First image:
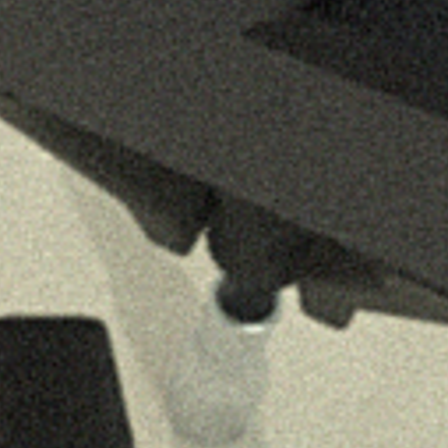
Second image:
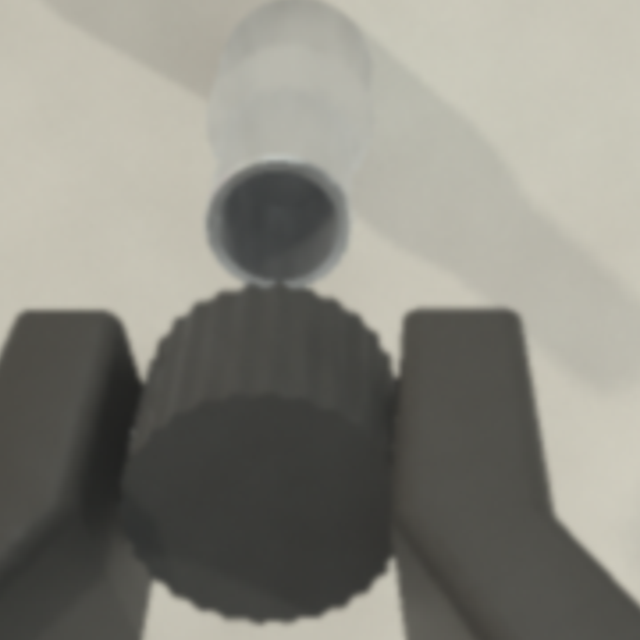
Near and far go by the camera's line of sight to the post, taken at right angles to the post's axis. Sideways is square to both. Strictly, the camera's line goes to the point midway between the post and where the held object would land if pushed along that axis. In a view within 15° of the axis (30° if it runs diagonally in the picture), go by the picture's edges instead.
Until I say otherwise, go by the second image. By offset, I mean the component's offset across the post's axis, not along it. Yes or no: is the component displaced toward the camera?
No
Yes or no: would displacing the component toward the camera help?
Yes
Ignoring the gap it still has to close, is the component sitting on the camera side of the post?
No
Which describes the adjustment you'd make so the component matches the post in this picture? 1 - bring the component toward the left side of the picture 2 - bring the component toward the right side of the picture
1
